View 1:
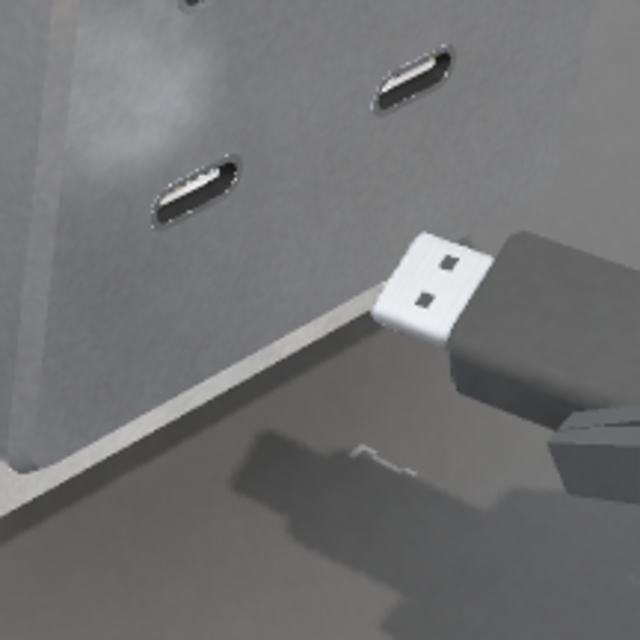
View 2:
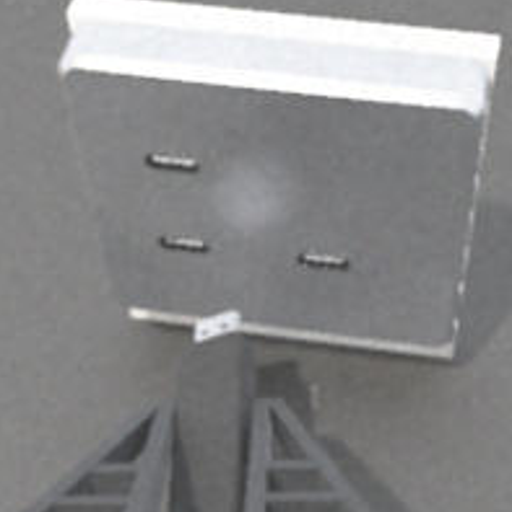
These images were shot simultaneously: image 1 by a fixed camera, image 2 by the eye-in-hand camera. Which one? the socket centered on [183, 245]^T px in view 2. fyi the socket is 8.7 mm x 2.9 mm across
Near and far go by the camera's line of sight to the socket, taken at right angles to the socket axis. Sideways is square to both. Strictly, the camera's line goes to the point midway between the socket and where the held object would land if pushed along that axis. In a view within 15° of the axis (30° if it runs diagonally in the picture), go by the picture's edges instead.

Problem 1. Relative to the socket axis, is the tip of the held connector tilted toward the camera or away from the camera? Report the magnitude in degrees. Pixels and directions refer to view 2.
Away, 8°
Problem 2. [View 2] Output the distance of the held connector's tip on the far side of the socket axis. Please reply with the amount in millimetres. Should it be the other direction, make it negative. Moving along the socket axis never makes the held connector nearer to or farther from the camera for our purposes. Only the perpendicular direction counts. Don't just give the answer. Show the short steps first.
View 2: tip at (218, 320), socket at (183, 245)
View 1: tip at (397, 276), socket at (196, 192)
Let g be the gap along the axis, d the offset away from view 2's camera, and s the offset to the right in view 2
s ≈ 9.5 mm
In view 2 it looks 10.4 mm out along the axis: 0.76 g + 0.65 d - 0.02 s = 10.4
In view 1 it looks -2.6 mm across the axis (down is positive): 0.9 d - 0.43 s = -2.6
Solving: g = 12.5 mm, d = 1.6 mm
Answer: +1.6
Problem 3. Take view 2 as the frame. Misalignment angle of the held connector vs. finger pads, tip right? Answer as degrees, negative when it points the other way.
0
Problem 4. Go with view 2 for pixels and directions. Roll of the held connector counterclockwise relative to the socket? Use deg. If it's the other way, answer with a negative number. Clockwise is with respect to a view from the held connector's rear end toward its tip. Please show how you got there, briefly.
Across its tip, its midline runs from (197, 327) to (239, 313)
Matched to the socket, that would run from (194, 320) to (242, 319)
So it's rolled about 23° counterclockwise
Answer: +23
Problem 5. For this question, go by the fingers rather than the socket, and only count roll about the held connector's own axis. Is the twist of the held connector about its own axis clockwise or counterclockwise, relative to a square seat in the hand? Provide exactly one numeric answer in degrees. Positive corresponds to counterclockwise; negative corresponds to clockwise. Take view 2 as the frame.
+23
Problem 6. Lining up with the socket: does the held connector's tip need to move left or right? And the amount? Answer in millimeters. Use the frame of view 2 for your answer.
Left, 9.5 mm
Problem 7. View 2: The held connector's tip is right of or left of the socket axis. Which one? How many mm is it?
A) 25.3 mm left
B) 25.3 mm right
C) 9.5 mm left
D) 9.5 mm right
D
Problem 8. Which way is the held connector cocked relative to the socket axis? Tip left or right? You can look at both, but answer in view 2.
Left
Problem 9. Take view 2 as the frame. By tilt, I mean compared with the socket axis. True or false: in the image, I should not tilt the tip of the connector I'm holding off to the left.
True
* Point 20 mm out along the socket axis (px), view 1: (410, 325)
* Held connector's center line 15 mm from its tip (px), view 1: (590, 347)
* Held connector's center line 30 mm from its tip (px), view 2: (212, 457)
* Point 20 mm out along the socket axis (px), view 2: (156, 332)
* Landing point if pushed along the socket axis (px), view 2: (233, 267)
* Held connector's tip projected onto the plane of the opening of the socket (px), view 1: (268, 197)
